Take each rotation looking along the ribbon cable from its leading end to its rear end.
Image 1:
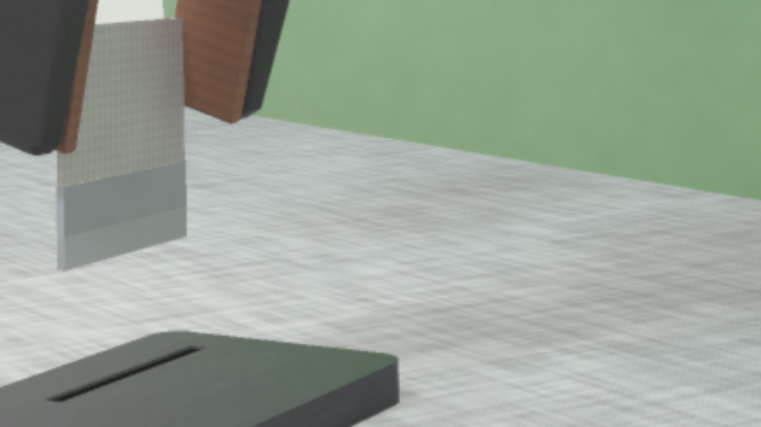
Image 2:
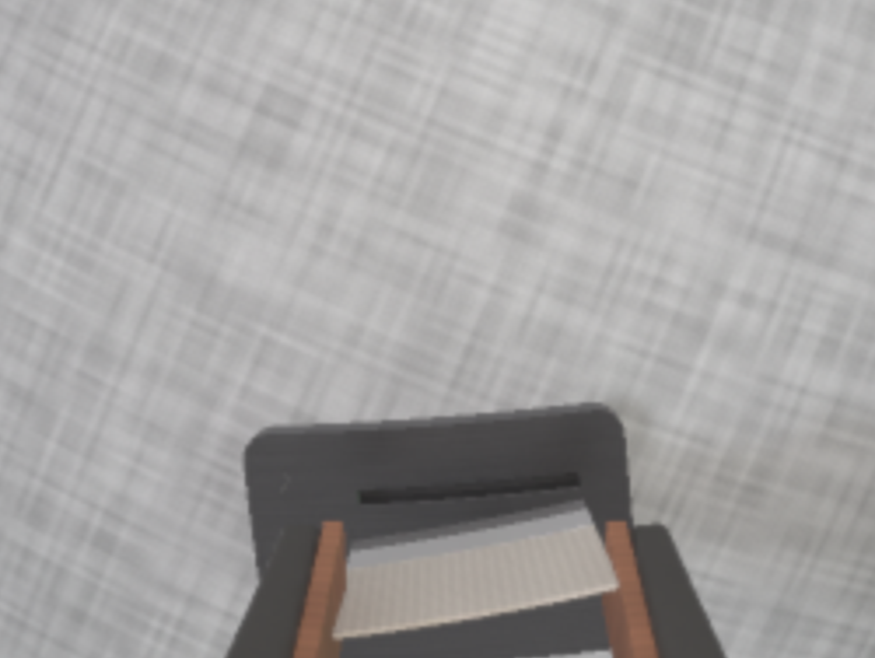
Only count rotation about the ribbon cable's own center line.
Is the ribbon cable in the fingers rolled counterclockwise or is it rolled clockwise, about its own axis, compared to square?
clockwise
